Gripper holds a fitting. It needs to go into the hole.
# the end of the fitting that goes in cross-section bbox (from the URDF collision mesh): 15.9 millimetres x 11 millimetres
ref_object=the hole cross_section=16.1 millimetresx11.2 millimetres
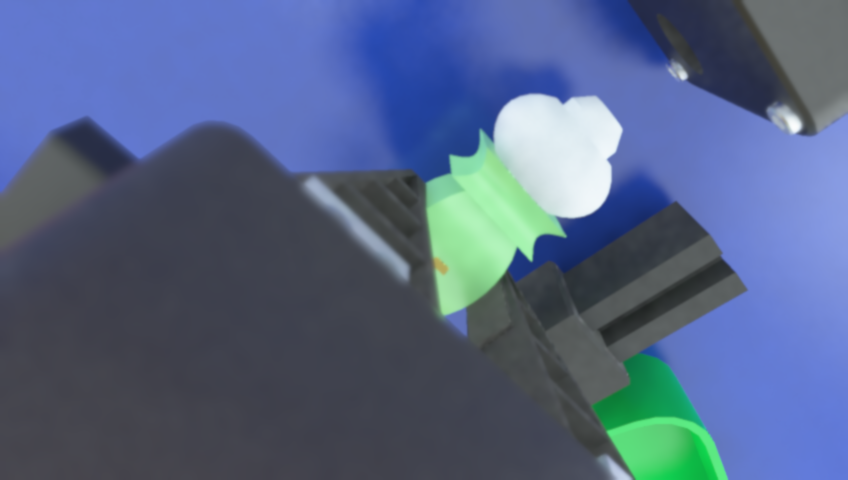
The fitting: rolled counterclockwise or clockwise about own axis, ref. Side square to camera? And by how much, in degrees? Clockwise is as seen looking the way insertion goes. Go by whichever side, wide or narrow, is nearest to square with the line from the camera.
22° clockwise
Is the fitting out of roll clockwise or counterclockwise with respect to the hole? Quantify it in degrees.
0°
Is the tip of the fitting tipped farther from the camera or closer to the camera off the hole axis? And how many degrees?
1° farther
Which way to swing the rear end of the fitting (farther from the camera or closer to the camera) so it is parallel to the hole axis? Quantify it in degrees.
1° farther
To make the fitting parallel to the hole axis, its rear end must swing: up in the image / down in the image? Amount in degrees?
0°
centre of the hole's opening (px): [680, 44]
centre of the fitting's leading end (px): [608, 113]
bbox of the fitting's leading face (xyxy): [595, 96, 622, 129]
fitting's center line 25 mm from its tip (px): [518, 185]
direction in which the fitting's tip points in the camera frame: [0.74, -0.60, -0.31]
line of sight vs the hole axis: 78°
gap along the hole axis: 18.8 mm
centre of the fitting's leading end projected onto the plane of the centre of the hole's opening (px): [685, 52]
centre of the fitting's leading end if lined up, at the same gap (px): [603, 106]
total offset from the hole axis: 2.1 mm
